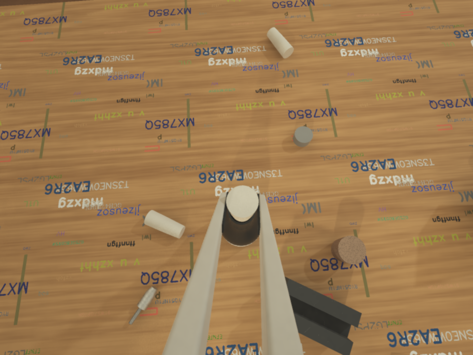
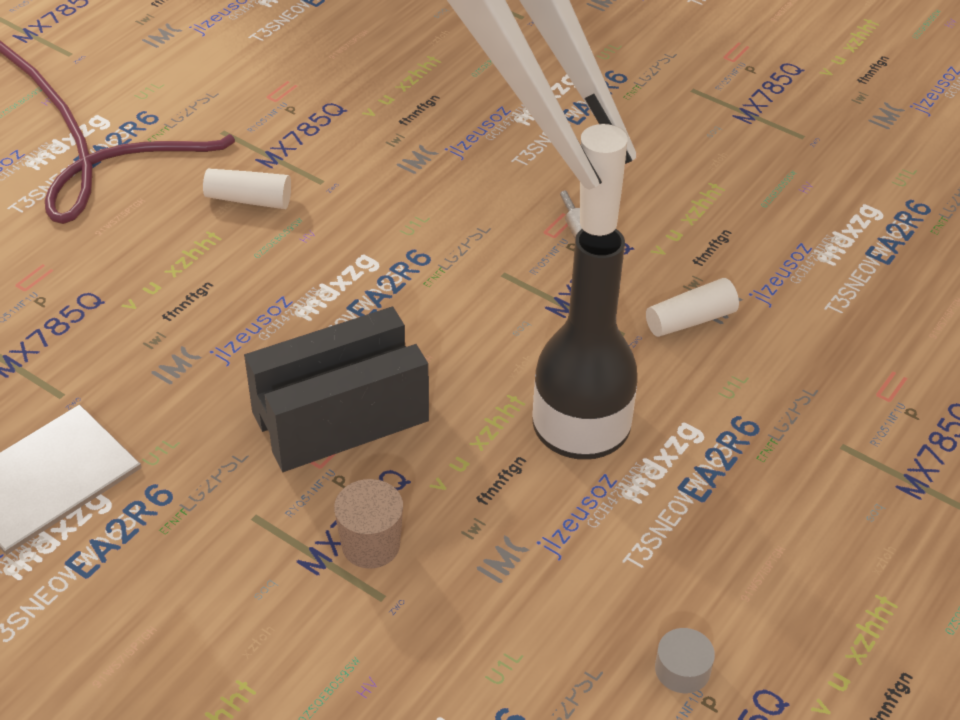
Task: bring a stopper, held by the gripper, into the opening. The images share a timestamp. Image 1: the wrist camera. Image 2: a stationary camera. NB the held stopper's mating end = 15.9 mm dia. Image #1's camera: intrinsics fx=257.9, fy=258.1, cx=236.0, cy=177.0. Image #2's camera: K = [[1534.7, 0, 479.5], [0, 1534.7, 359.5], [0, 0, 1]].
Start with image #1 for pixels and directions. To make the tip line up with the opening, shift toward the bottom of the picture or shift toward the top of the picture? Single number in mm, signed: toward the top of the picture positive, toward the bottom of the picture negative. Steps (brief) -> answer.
Tip at (242, 211), opening at (241, 210)
Gap along the axis ≈ 8.5 mm
Pushed straight in, it lands at (241, 212)
Its miss has a component of 1.9 px toward the bottom of the picture
Scale that way ≈ 1.42 px/mm
Offset = 1.9 / 1.42 = 1.3 mm
So: 1.3
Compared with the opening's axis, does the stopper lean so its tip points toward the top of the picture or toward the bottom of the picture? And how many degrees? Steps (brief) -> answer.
Tip at (242, 211)
30 mm back along its center line: (242, 204)
If it were straight, that would be at (242, 202)
The difference has a component of 1.7 px toward the bottom of the picture
At about 1.76 px/mm, that's 1.7 / 1.76 = 1.0 mm
Its rear end leans asin(1.0 / 30) = 2° that way, so its tip points toward the top of the picture
So: up, 2°
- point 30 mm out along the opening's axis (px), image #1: (241, 202)
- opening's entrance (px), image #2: (600, 240)
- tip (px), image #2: (598, 223)
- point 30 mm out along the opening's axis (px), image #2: (606, 181)
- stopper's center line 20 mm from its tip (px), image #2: (601, 182)
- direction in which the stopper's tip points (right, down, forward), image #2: [0.00, 0.70, 0.72]
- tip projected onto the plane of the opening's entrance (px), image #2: (596, 239)
